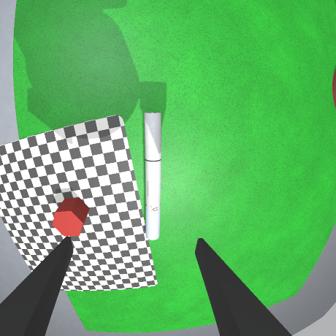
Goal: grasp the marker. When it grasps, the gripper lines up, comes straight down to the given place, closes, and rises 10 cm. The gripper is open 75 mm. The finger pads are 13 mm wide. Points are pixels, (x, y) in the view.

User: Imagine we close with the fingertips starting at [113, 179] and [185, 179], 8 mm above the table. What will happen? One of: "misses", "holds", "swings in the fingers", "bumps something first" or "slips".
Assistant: holds
